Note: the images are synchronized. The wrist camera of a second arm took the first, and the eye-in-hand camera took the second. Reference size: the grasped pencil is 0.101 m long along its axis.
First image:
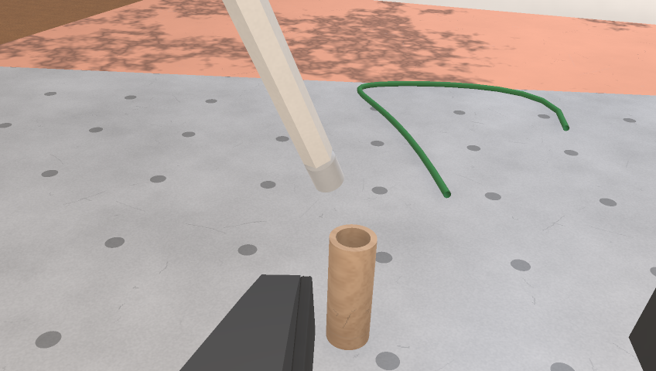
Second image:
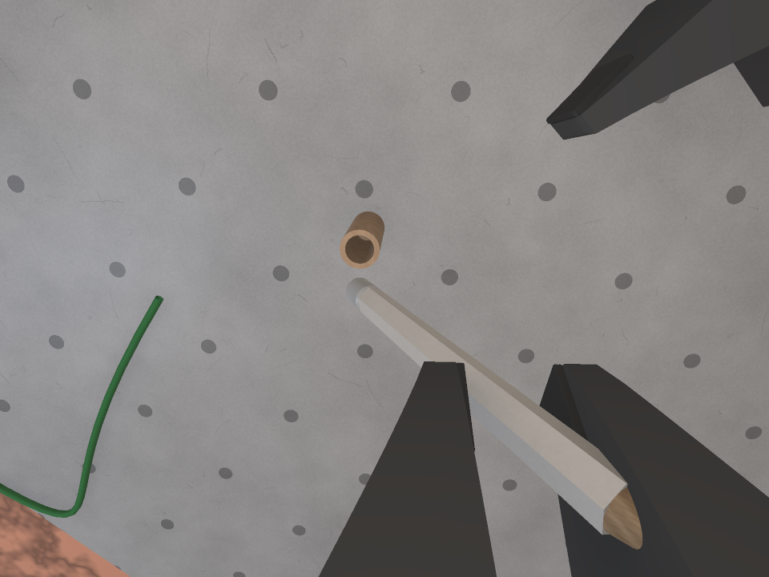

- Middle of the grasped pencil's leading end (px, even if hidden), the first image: (330, 182)
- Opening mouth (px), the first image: (353, 237)
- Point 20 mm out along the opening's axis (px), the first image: (357, 168)
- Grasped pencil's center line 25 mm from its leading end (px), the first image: (297, 111)
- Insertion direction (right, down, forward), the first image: [-0.03, 0.87, 0.49]
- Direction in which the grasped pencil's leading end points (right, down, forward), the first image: [0.30, 0.64, 0.71]
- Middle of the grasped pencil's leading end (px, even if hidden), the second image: (357, 289)
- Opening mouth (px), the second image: (359, 249)
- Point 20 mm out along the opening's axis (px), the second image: (352, 268)
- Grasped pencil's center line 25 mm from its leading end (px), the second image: (394, 320)
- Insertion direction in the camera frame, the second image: [0.05, -0.33, 0.94]
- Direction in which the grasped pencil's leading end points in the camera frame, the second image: [-0.41, -0.29, 0.87]
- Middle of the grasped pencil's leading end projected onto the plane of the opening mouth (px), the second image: (361, 276)
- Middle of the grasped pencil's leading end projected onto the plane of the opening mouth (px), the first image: (329, 223)

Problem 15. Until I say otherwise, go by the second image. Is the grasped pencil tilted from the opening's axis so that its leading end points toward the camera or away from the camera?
Away

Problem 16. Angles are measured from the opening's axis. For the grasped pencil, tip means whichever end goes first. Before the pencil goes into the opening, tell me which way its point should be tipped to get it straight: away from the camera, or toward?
Toward

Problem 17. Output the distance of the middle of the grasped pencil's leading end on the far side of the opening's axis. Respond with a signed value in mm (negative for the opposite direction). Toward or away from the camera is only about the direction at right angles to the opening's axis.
+8

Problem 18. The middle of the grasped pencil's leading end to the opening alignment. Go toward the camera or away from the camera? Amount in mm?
Toward, 8 mm

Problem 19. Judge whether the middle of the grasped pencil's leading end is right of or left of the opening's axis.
Right

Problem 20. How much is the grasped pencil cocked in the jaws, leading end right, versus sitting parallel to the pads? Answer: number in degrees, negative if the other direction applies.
-27
